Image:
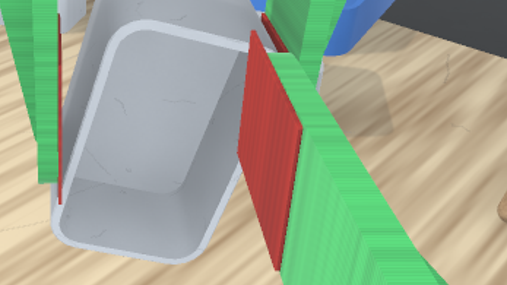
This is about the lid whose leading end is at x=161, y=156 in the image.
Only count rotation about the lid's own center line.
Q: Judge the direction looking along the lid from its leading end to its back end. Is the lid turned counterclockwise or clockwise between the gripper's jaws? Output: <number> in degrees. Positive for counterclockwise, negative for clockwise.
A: -14
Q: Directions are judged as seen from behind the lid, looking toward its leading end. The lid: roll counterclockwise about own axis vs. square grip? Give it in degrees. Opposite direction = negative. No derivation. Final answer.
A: 14
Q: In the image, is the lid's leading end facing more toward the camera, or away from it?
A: Toward
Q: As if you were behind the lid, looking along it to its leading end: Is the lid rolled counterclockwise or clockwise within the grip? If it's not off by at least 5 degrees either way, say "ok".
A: Counterclockwise
